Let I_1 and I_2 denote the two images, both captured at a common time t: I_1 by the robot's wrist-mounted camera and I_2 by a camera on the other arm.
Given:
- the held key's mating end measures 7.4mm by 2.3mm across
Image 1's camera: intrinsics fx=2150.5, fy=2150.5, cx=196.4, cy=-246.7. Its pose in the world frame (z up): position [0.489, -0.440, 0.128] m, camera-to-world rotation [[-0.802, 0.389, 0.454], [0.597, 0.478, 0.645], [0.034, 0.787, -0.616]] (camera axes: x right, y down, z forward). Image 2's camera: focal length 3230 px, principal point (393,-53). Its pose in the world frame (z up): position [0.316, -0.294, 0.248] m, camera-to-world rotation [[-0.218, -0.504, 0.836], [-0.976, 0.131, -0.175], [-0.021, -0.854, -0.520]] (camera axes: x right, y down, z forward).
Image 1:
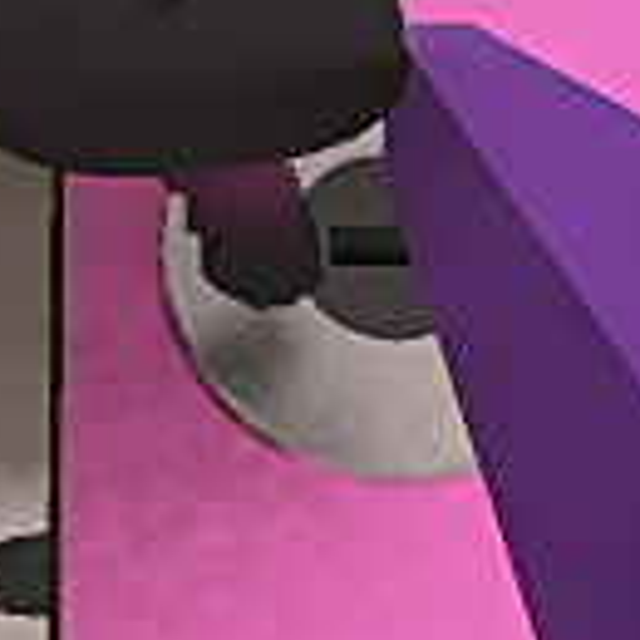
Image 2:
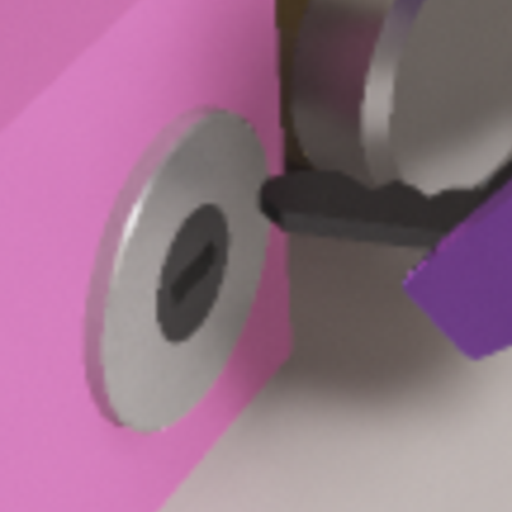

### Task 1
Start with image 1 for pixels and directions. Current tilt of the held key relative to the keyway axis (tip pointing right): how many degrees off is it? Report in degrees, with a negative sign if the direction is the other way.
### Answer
13

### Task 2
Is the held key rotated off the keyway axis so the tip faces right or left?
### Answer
Right

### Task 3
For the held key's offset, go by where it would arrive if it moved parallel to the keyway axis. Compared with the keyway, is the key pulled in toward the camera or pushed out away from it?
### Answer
Pulled in

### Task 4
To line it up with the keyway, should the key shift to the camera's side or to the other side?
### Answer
the other side

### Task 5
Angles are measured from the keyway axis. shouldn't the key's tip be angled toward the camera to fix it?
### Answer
yes

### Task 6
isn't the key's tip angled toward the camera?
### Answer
no

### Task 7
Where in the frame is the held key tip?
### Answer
(272,291)

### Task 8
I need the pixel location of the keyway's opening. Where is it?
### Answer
(389,245)

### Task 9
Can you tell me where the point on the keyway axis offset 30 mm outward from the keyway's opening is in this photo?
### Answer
(452,11)

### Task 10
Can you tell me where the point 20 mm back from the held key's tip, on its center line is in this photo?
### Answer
(216,148)

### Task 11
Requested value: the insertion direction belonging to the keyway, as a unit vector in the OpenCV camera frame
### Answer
[-0.05, 0.62, 0.79]

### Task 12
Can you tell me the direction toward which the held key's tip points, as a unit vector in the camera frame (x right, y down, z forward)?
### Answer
[0.19, 0.60, 0.78]

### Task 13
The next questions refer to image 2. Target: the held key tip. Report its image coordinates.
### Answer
(262,194)

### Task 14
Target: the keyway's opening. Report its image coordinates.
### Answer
(193,273)

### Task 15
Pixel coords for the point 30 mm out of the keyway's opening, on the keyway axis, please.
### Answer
(484,360)

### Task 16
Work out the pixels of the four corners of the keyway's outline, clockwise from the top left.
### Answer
(213,237), (215,262), (172,309), (170,284)

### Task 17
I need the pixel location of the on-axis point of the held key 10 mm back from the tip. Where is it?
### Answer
(365,207)

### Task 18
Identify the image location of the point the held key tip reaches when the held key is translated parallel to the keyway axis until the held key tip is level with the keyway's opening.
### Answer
(234,186)

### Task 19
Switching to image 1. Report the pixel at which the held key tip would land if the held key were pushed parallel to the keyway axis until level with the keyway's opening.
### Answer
(269,310)

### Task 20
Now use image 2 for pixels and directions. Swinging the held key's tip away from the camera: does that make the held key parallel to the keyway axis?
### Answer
Yes

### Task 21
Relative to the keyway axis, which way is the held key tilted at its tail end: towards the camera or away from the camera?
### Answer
Away
